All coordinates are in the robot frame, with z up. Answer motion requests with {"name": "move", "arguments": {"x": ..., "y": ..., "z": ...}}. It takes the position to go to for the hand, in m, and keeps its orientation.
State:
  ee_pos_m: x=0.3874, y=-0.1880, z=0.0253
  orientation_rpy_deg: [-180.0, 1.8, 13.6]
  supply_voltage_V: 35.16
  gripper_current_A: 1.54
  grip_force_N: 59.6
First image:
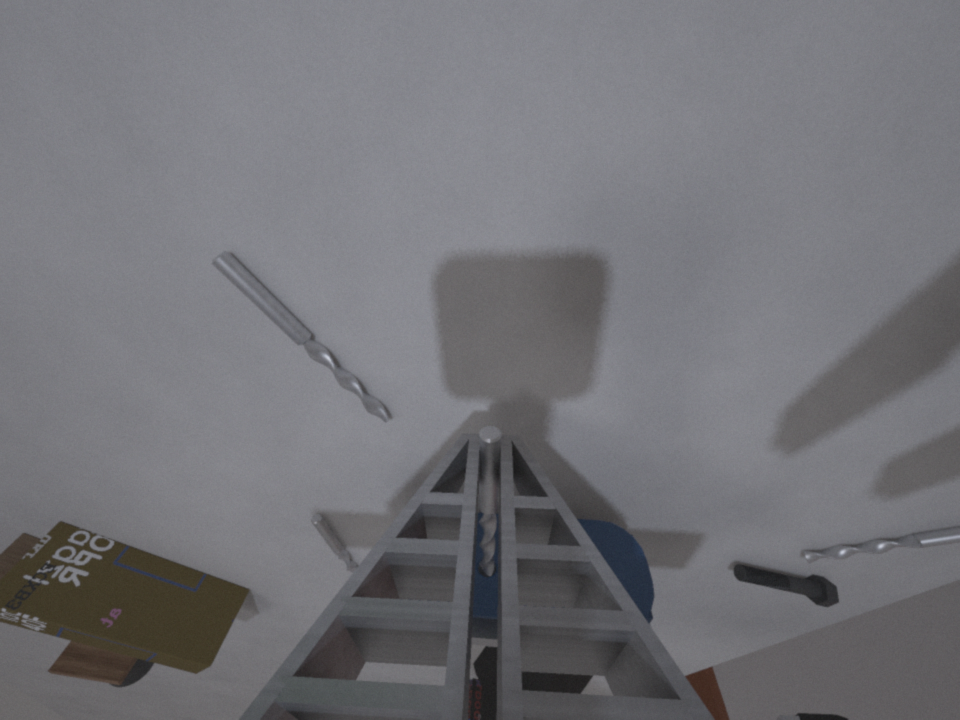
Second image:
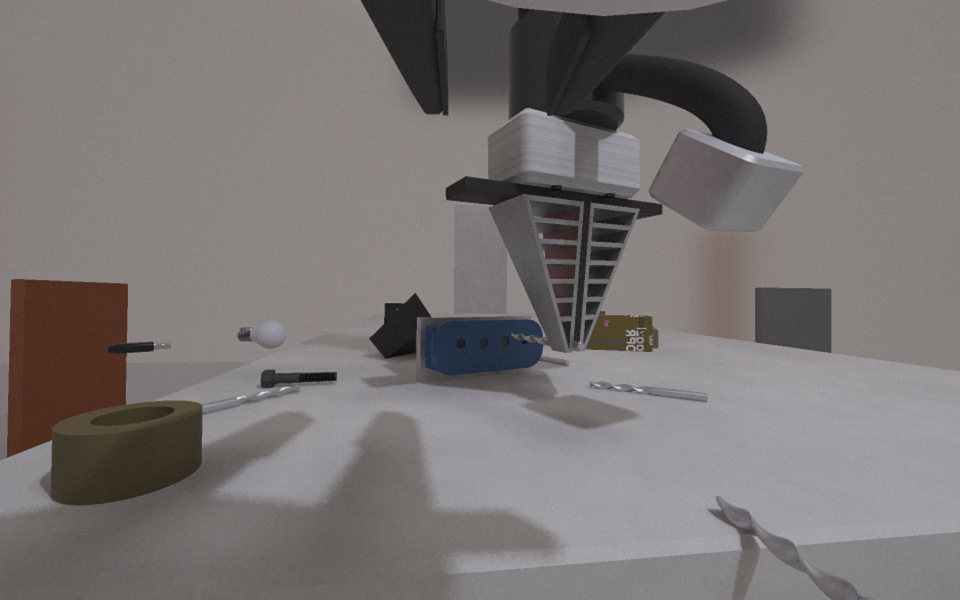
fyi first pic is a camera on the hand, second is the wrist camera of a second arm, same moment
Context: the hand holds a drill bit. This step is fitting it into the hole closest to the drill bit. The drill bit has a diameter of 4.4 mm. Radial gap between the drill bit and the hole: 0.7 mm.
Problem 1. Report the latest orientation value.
[-180.0, 1.8, 13.6]
